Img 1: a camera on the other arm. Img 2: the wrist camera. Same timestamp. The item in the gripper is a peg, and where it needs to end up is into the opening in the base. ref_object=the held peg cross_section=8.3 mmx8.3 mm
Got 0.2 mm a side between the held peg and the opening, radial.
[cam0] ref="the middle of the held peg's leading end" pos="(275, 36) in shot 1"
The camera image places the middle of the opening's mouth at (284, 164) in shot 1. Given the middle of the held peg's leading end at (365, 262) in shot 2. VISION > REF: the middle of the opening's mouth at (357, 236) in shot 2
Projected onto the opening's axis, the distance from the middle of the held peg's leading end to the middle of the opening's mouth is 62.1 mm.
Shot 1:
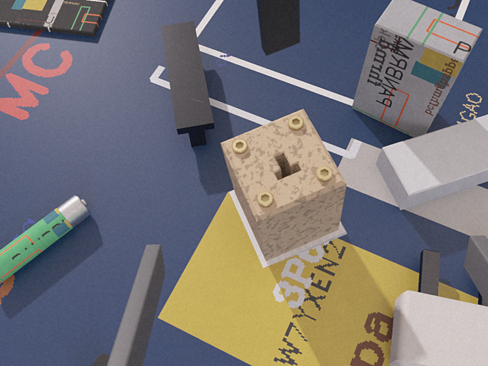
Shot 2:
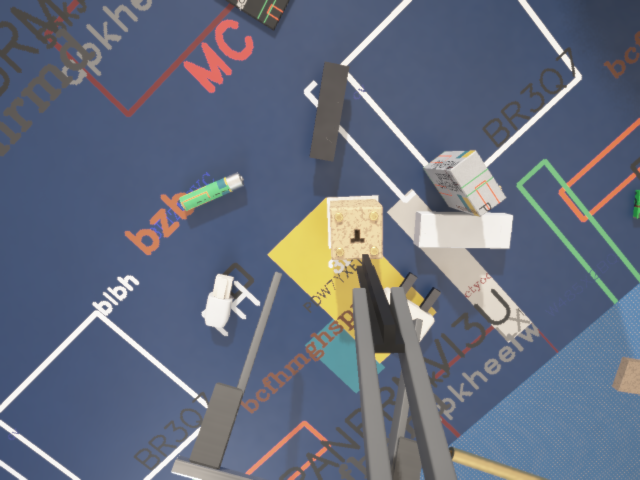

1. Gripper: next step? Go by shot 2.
It's lined up and straight, so slide it straight in.
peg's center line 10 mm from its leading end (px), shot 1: (273, 3)
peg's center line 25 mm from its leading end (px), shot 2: (369, 277)
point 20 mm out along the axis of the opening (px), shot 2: (359, 243)
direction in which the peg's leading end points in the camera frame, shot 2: [0.03, -0.19, 0.98]
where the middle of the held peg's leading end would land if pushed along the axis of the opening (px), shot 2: (357, 236)
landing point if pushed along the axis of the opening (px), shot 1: (284, 164)
